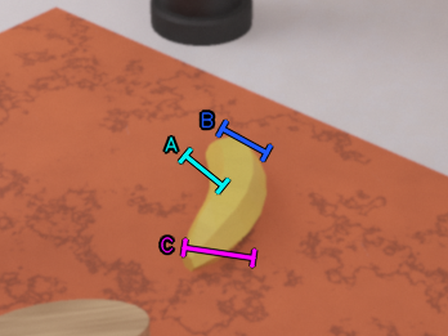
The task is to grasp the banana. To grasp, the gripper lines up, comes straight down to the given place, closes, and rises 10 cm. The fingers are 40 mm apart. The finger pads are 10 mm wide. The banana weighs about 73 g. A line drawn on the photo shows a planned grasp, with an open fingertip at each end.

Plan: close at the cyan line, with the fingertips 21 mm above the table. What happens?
A finger hits the banana on the way in.
